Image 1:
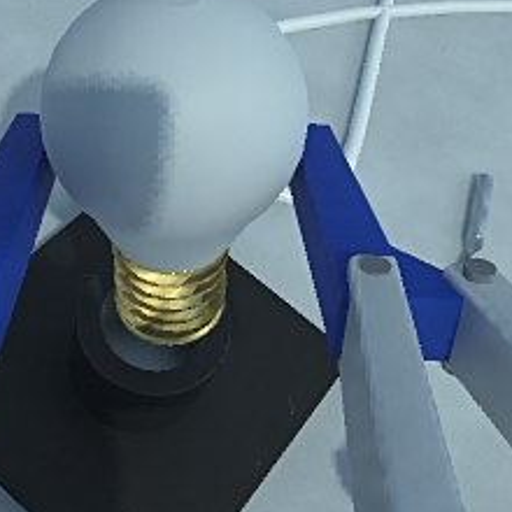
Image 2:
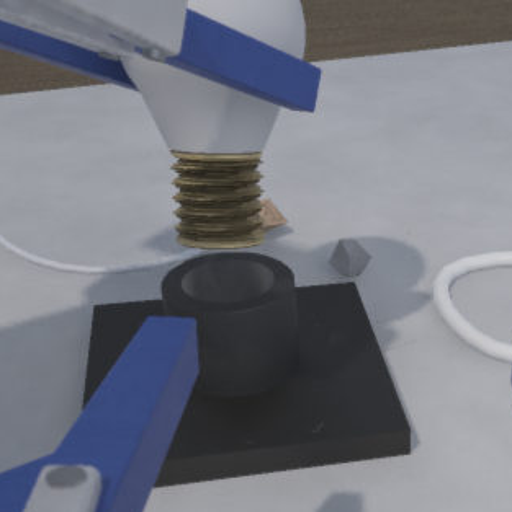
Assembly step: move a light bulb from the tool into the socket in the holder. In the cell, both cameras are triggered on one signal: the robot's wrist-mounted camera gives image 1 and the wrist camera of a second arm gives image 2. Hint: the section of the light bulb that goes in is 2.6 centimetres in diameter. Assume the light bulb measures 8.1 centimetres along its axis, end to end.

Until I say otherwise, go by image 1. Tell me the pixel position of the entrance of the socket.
[155, 318]
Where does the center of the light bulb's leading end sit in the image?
[169, 303]
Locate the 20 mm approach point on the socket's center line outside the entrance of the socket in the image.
[168, 281]
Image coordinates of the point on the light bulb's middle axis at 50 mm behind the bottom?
[174, 139]
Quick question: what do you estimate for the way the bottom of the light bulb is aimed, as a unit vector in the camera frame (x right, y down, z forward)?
[-0.07, 0.73, 0.68]
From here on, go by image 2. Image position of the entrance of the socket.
[228, 280]
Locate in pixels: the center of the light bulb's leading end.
[220, 241]
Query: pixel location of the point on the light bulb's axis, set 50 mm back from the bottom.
[212, 56]
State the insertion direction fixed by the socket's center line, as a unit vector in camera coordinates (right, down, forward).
[-0.03, 0.81, 0.58]
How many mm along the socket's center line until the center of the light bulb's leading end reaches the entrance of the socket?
13.8 mm
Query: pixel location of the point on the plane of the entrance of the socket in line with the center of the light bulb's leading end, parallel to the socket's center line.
[225, 284]
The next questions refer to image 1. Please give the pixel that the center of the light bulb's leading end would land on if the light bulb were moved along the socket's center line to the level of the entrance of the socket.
[160, 327]
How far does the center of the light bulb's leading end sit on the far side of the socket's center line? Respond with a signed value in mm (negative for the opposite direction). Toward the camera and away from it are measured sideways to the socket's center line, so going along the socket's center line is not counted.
-1.8
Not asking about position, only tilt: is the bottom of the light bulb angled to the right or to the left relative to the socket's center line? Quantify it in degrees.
Right, 12°
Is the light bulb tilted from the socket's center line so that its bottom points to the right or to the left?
Right
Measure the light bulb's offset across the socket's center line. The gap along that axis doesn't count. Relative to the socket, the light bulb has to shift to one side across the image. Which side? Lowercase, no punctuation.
left
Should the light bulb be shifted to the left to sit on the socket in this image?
Yes
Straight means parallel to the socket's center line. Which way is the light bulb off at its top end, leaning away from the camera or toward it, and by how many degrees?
Away from the camera, 9°
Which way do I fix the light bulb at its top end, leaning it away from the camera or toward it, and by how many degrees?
Toward the camera, 9°
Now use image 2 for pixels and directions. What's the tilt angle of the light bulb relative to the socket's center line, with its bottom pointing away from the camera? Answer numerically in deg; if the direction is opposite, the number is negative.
-14
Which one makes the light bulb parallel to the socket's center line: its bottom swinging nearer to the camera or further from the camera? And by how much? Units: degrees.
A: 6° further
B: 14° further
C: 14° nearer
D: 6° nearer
B
